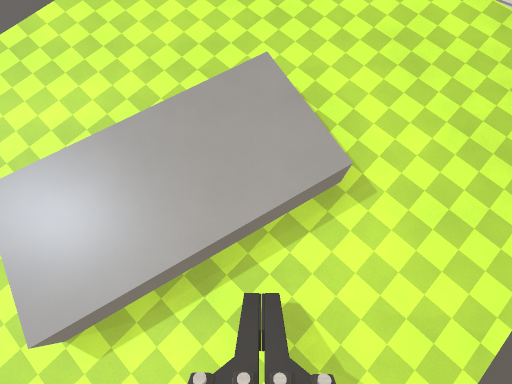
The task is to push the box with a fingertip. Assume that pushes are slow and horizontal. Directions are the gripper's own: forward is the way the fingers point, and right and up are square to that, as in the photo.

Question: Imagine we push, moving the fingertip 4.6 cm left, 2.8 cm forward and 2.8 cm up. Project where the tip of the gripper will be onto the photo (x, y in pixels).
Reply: (175, 222)

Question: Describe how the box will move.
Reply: It slides, and turns clockwise by about 15° (seen from above).
